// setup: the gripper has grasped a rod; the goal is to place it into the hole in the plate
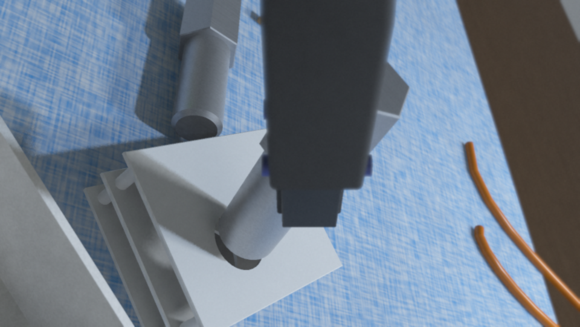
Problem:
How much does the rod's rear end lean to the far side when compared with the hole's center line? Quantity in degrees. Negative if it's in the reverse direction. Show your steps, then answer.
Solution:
Tip at [245, 235]
20 mm back along its center line: [268, 204]
If it were straight, that would be at [282, 212]
The difference has a component of 5.7 px to the near side
At about 1.95 px/mm, that's 5.7 / 1.95 = 2.9 mm
Its rear end leans asin(2.9 / 20) = 8° that way, so its tip points to the far side
Final answer: -8
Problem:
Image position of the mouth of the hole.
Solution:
[239, 240]
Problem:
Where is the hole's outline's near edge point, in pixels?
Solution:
[220, 252]
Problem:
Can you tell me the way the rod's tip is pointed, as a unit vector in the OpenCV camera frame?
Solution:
[-0.43, 0.60, 0.68]
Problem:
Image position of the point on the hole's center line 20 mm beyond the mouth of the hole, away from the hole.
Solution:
[275, 218]
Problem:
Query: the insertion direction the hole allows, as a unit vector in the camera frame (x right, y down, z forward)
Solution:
[-0.66, 0.45, 0.60]
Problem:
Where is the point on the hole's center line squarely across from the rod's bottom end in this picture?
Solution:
[247, 236]
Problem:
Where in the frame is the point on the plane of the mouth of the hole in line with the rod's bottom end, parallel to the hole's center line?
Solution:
[237, 239]
